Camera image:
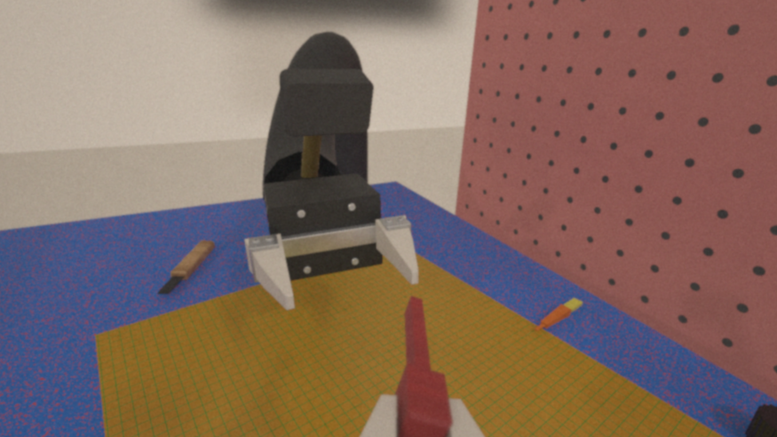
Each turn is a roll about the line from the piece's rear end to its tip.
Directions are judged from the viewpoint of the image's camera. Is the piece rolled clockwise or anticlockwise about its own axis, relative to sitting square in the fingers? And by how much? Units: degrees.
15° clockwise
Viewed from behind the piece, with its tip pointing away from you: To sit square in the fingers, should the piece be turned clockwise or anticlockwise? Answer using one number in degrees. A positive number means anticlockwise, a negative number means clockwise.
15
